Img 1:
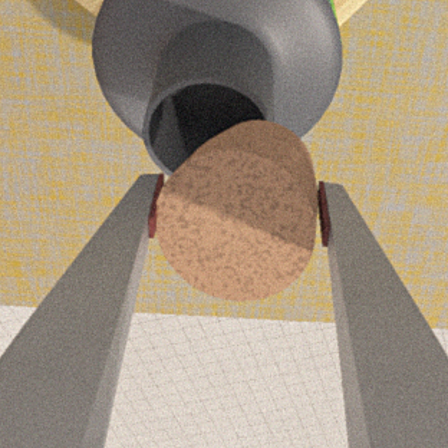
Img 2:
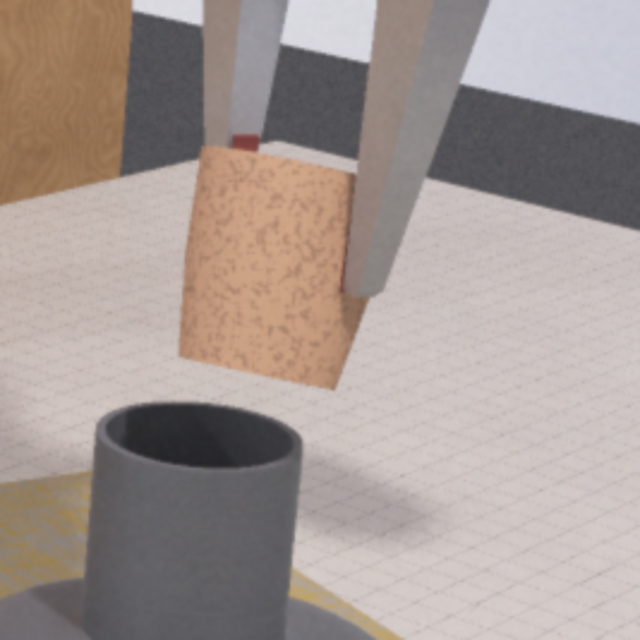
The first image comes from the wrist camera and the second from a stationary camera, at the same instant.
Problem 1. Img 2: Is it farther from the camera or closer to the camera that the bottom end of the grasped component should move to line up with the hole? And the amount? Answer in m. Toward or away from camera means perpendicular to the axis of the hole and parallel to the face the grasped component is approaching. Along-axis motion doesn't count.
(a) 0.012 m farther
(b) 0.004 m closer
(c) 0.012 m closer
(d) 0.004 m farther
a

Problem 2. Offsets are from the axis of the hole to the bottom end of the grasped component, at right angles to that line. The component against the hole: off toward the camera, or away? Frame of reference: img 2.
toward the camera

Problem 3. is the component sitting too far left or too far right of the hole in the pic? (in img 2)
too far right

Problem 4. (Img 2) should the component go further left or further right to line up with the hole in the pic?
further left

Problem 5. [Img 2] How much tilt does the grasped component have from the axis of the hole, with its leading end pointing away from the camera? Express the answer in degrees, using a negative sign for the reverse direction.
-17

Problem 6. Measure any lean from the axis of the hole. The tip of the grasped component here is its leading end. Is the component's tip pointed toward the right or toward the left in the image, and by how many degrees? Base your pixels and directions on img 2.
Toward the left, 7°

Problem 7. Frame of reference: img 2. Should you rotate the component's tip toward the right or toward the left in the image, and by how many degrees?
Toward the right, 7°
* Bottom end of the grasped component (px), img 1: (260,171)
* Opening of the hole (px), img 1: (208,136)
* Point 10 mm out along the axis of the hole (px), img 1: (206,156)
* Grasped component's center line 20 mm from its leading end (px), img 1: (247,199)
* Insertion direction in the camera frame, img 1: [0.01, -0.56, 0.83]
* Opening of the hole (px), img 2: (199,435)
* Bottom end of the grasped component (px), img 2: (256,373)
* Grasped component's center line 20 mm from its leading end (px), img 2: (280,261)
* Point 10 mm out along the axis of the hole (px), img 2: (204,382)
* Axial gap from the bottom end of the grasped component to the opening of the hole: 0.016 m
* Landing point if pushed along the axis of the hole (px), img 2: (248,462)
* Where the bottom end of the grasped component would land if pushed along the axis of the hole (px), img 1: (261,137)
